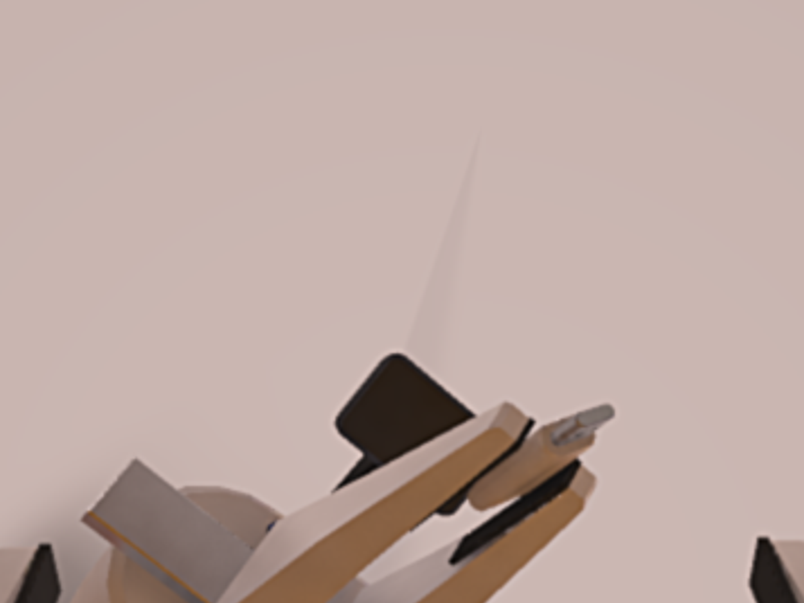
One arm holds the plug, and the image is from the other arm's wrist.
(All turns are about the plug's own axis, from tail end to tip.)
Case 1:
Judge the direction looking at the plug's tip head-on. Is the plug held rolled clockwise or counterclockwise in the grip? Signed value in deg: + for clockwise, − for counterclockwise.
29.6
